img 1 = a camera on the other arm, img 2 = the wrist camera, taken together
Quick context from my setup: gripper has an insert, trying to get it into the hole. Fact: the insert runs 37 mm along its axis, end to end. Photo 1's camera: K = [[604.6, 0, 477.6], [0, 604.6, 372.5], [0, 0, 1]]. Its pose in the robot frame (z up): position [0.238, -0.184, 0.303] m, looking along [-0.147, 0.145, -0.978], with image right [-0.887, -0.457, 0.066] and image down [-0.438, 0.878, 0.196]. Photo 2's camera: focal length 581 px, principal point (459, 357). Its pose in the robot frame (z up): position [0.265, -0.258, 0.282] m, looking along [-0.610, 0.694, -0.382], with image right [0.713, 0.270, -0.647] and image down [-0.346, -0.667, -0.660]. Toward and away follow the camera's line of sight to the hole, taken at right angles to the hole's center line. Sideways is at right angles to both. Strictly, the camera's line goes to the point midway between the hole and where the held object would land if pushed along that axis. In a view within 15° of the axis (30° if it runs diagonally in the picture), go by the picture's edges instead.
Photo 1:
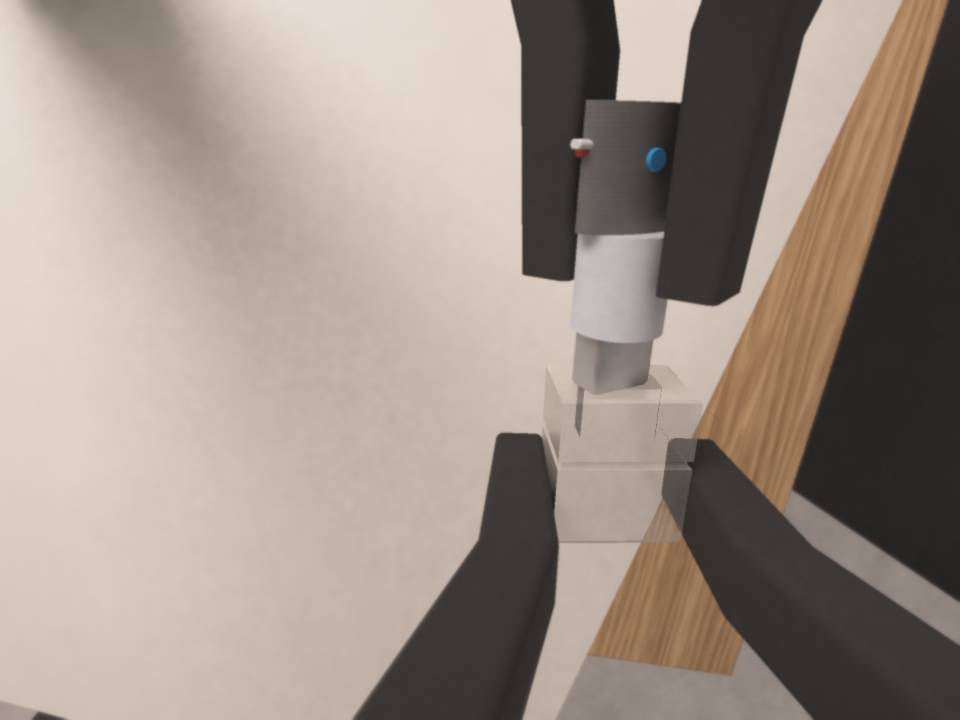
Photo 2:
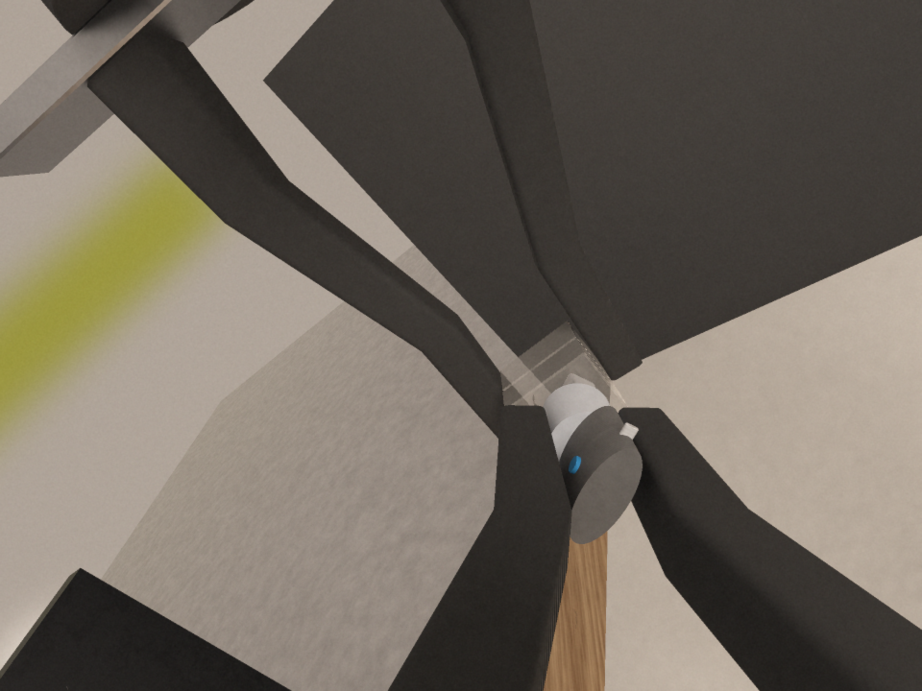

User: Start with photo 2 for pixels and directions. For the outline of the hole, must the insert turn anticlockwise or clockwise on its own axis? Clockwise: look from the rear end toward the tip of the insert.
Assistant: clockwise
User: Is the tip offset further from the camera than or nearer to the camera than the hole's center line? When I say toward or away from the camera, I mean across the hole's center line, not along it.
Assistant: nearer
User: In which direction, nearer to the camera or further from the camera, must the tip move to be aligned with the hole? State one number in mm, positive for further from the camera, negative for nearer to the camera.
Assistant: 2.0
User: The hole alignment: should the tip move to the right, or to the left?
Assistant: left
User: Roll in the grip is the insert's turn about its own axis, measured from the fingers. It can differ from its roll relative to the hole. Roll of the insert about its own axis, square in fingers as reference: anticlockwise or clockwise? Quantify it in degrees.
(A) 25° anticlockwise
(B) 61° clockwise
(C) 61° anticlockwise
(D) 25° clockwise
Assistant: D
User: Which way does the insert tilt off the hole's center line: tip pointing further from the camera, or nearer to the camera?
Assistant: further
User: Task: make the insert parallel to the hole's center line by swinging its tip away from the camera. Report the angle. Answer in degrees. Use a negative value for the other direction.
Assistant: -3
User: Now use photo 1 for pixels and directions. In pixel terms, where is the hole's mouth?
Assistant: (619, 380)
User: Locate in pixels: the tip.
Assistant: (609, 382)
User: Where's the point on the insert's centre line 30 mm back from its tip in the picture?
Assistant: (635, 163)
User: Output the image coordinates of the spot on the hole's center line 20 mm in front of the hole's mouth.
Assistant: (634, 243)
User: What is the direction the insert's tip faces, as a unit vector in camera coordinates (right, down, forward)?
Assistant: [-0.02, 0.92, 0.40]
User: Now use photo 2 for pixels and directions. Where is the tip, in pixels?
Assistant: (570, 399)
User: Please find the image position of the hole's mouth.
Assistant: (566, 409)
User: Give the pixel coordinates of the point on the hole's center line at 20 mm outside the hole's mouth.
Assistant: (584, 459)
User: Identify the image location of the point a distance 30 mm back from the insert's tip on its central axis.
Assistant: (595, 472)
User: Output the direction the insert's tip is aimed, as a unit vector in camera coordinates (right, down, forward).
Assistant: [0.06, -0.29, 0.95]
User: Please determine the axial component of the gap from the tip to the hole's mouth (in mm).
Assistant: 0.3 mm
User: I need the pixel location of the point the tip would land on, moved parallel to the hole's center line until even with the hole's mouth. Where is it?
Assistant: (569, 398)
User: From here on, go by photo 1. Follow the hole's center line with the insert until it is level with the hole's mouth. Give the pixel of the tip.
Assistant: (609, 384)
